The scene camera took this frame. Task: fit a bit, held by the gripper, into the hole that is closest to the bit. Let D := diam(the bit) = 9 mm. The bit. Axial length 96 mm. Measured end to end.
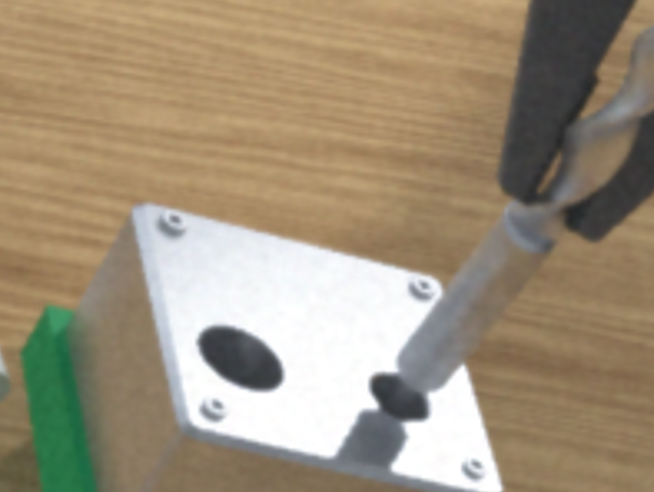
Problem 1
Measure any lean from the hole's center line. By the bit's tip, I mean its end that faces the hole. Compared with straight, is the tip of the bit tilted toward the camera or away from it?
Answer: The tip is tilted 18° away from the camera.
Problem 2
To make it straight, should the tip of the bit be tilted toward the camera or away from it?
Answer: The tip should be tilted 18° toward the camera.
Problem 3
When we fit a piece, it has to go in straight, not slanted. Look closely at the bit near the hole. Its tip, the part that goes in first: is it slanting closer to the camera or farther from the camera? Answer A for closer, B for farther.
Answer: B
